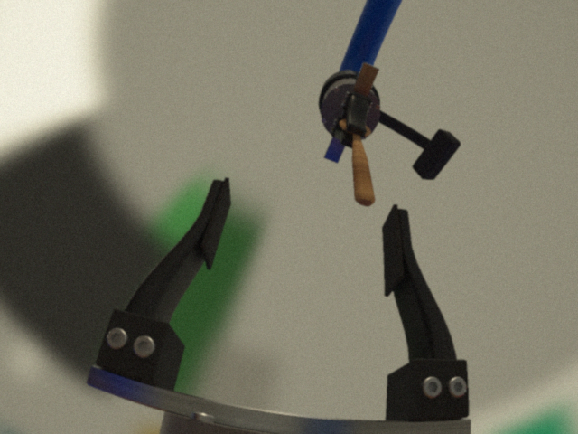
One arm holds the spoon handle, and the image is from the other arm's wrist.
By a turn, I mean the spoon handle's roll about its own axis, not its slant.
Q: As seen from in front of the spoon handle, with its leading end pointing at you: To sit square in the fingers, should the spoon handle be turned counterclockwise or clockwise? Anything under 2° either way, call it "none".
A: Clockwise
